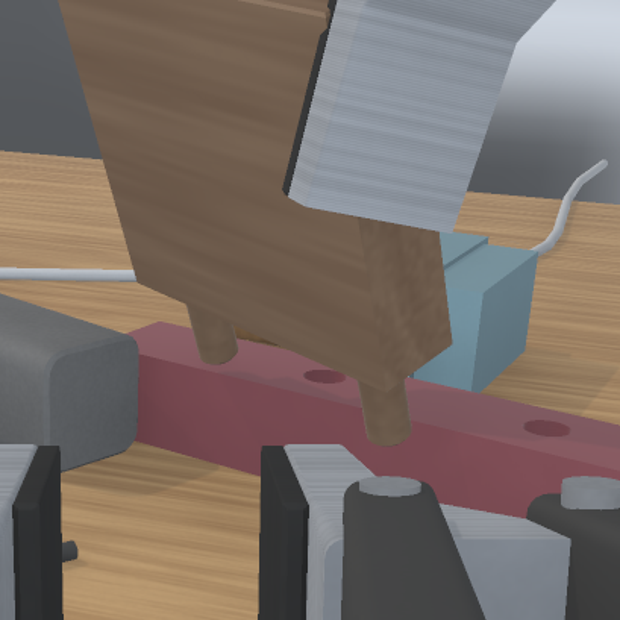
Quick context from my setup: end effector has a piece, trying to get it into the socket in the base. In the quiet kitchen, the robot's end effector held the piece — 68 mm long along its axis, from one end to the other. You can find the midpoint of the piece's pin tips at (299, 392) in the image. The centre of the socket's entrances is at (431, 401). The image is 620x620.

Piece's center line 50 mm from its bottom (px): (237, 94)
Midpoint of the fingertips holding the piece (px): (273, 165)
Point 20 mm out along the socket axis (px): (444, 278)
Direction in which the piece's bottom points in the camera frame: [0.23, 0.74, 0.63]
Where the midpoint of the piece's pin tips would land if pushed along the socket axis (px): (298, 405)
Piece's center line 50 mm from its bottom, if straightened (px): (322, 59)

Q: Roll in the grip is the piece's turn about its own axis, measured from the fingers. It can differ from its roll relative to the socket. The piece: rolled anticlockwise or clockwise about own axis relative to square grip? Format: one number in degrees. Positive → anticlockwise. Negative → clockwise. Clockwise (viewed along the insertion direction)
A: +19

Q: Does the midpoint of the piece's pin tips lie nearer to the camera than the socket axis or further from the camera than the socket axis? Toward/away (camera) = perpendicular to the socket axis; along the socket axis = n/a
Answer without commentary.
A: Nearer

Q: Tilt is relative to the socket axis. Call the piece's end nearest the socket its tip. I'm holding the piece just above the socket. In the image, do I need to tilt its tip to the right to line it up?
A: No

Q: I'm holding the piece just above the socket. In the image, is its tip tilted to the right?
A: Yes

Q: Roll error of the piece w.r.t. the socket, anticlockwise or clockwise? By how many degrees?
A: Clockwise, 17°

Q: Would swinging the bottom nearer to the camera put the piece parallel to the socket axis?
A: Yes

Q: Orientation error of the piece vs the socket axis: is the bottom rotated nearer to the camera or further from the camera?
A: Further
